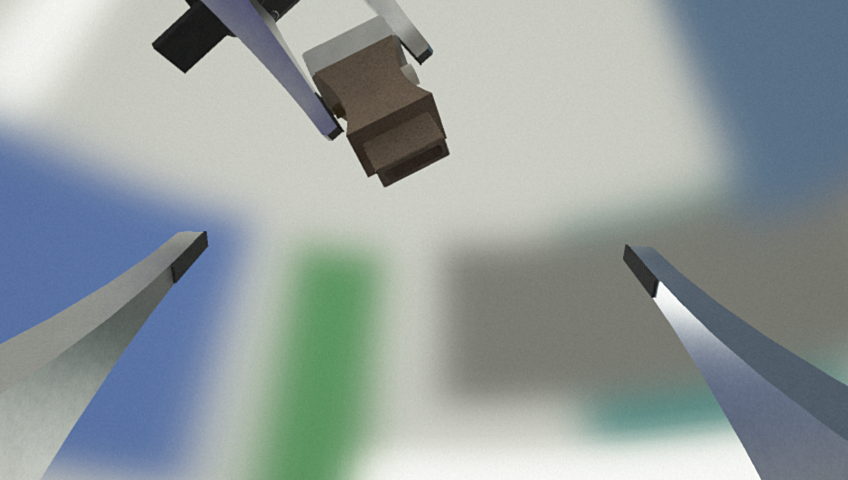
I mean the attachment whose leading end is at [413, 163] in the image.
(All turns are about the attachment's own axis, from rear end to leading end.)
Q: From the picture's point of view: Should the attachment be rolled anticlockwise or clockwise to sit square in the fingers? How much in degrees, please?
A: 14 deg anticlockwise

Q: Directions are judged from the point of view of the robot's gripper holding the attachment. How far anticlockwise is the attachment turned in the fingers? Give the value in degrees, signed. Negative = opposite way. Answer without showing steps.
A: 14
